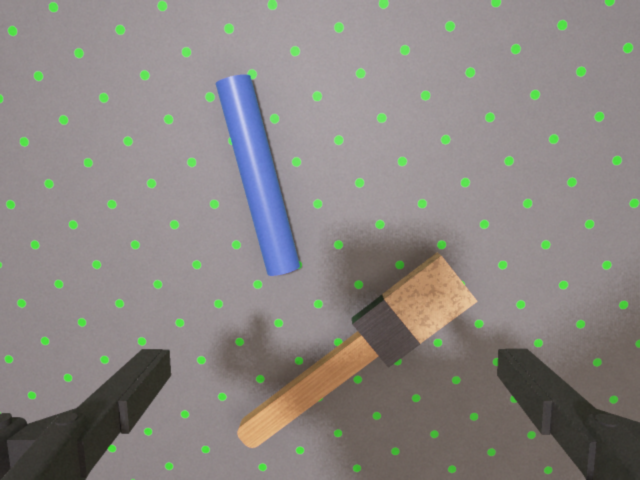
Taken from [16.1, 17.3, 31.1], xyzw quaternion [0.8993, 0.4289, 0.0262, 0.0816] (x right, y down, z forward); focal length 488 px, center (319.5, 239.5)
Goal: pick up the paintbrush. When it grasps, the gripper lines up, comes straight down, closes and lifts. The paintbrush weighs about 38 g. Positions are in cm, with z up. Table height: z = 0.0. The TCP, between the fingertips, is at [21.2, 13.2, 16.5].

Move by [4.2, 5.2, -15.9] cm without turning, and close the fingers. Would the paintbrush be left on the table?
Yes

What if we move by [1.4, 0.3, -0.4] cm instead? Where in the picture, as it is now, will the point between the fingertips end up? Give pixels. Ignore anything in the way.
[366, 383]
